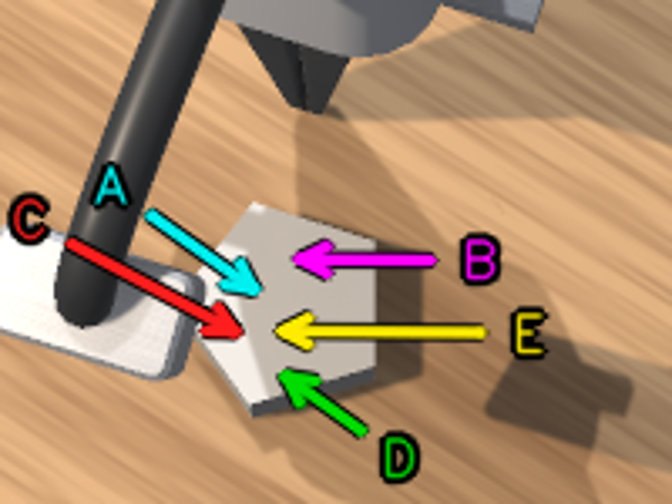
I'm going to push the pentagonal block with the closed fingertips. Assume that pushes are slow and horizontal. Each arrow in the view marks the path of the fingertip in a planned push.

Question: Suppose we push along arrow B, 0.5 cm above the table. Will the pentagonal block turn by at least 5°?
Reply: Yes.
